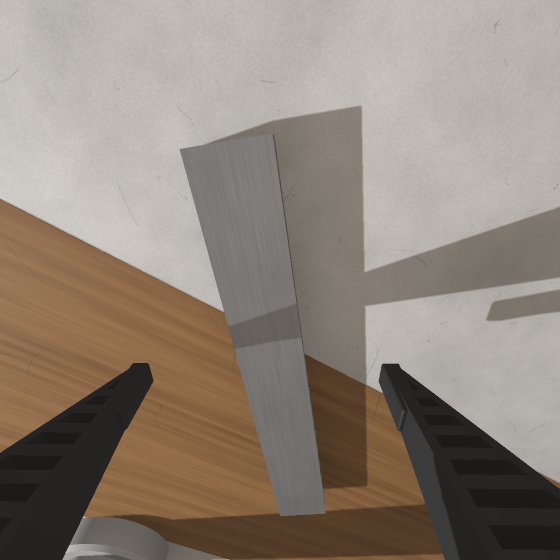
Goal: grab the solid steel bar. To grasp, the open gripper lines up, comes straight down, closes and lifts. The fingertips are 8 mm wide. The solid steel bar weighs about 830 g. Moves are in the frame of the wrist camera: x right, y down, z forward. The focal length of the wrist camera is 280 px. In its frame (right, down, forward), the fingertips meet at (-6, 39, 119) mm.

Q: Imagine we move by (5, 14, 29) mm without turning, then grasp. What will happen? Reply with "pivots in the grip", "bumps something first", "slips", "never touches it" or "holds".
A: holds
